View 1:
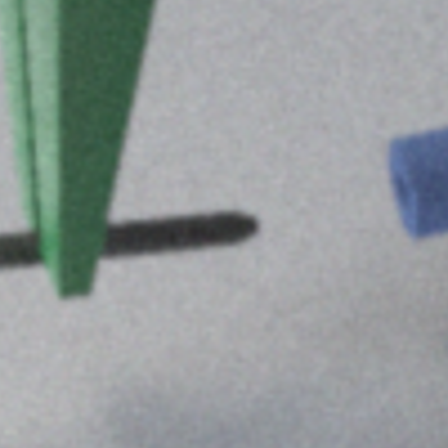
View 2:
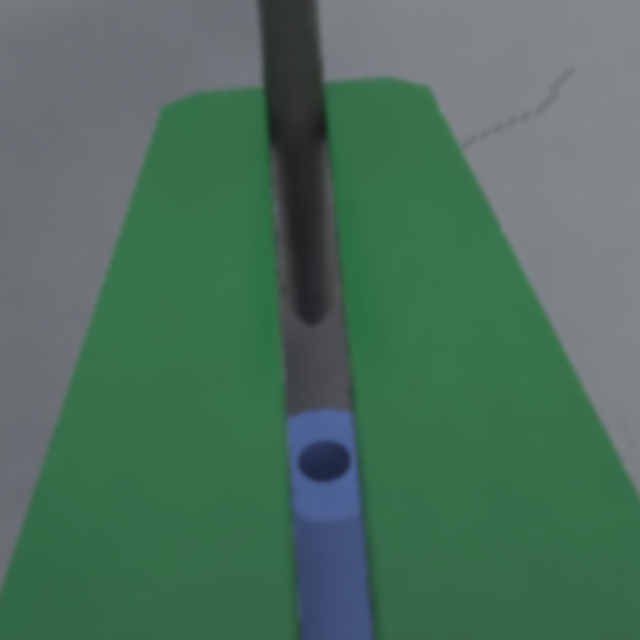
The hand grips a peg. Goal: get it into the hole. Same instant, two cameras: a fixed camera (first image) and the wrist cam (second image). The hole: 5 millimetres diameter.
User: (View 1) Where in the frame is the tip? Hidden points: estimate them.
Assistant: (256, 225)
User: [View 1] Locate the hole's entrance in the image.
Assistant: (402, 189)
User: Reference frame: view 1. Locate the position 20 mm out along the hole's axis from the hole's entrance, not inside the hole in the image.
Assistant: (249, 222)
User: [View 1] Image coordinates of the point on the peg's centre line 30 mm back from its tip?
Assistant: (22, 250)
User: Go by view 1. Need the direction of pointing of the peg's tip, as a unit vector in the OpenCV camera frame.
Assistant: [0.93, -0.14, 0.33]
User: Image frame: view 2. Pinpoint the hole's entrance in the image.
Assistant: (324, 461)
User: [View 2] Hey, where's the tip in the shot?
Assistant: (311, 315)
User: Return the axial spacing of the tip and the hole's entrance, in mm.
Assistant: 19 mm
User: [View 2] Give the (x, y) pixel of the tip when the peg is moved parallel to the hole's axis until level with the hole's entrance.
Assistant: (323, 455)
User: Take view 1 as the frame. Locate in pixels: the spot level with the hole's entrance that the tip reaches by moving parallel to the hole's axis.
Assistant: (402, 194)
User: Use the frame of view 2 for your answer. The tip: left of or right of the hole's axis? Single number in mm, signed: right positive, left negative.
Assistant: 0
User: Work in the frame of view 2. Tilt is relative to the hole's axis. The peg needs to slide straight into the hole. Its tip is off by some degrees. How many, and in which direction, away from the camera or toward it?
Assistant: 7 degrees, away from the camera.
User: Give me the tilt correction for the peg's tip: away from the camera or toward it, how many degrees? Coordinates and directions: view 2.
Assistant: Toward the camera, 7°
